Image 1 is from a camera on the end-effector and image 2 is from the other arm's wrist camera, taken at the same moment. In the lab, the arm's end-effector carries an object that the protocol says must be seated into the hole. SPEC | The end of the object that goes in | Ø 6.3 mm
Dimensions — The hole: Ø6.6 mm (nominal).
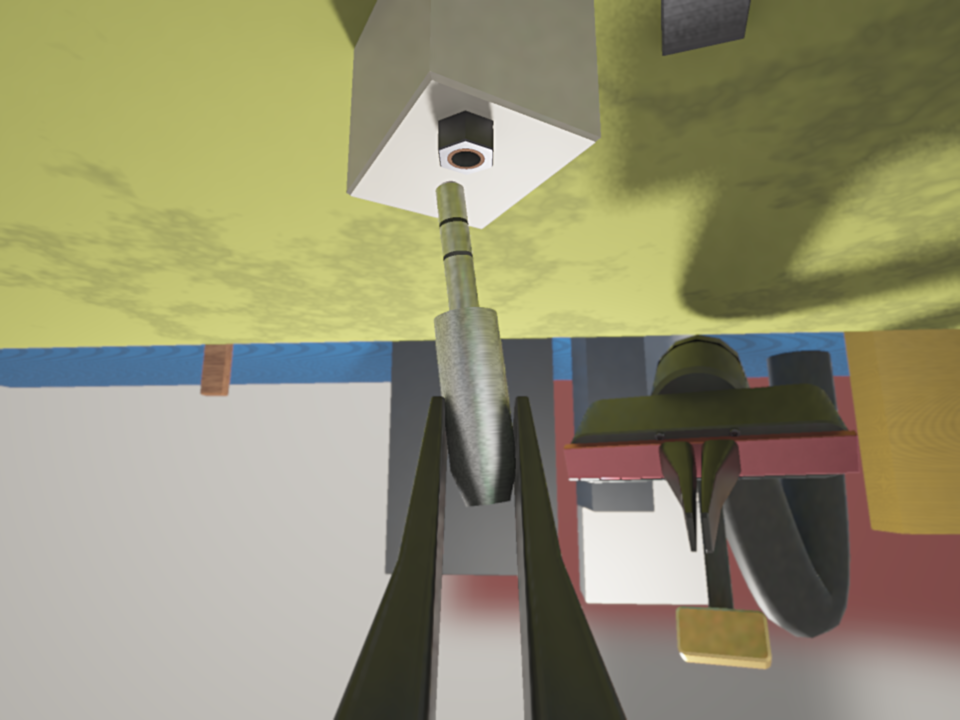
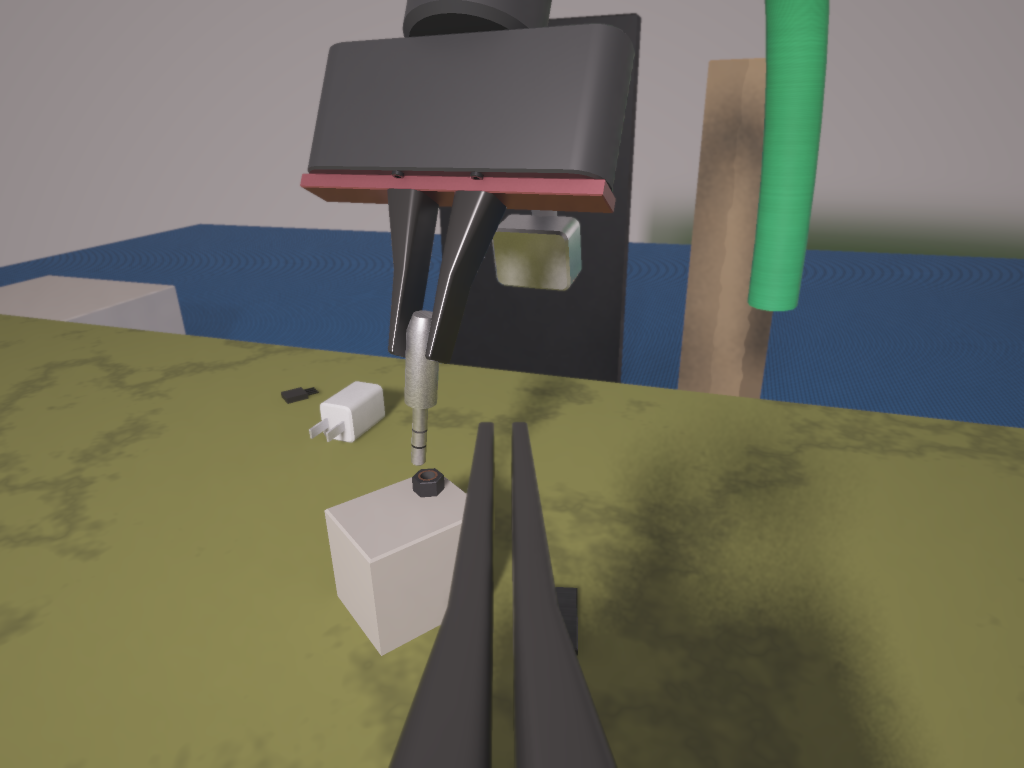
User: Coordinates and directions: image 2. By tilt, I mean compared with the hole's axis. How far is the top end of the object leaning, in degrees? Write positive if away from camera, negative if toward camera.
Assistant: -4°

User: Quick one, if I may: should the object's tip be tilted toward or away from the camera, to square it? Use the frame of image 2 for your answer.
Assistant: Toward

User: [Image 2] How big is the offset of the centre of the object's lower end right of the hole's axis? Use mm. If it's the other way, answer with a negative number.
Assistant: -3.6

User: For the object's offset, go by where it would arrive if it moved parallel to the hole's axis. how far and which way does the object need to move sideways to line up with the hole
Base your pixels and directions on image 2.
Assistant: 3.6 mm right

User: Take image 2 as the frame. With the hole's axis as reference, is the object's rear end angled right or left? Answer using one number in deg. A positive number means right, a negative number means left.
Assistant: +6

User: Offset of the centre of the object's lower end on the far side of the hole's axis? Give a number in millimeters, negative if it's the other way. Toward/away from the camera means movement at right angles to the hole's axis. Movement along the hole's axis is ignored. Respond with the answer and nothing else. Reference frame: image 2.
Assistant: +1.2
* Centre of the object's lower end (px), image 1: (449,186)
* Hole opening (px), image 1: (466,159)
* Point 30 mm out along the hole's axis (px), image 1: (465,289)
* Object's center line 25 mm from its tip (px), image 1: (462,294)
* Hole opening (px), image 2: (427,475)
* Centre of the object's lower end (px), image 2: (418,462)
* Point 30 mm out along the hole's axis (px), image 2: (423,412)
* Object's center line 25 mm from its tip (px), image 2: (420,411)
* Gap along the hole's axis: 5.9 mm
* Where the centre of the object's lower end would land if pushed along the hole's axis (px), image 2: (419,474)
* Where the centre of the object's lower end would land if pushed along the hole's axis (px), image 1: (449,161)
